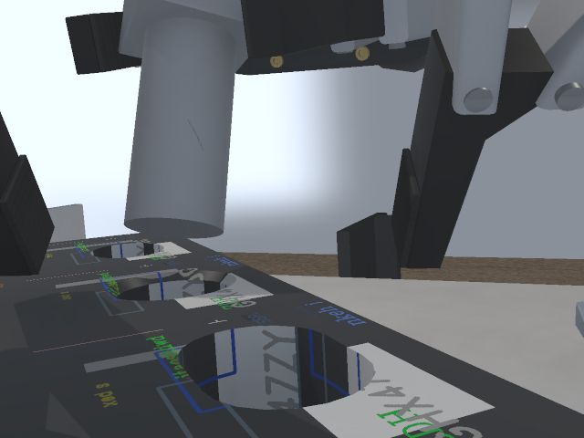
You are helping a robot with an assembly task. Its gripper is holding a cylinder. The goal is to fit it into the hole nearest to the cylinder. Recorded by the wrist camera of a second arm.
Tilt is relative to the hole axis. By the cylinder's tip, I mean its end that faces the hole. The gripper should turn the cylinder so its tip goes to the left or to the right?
So the tip goes to the right.
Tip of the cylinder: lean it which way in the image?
Right
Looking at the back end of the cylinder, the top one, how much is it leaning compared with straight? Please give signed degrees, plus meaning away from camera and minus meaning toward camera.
+18°
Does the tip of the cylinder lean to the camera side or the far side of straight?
It leans to the camera side, by 18°.
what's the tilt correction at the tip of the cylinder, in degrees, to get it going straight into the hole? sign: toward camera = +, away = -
-18°
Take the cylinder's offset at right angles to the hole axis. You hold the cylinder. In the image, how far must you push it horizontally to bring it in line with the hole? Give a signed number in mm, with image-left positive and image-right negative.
+1.5 mm
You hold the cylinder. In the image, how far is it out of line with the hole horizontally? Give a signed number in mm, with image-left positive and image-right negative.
-1.5 mm
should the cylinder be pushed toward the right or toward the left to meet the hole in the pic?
toward the left
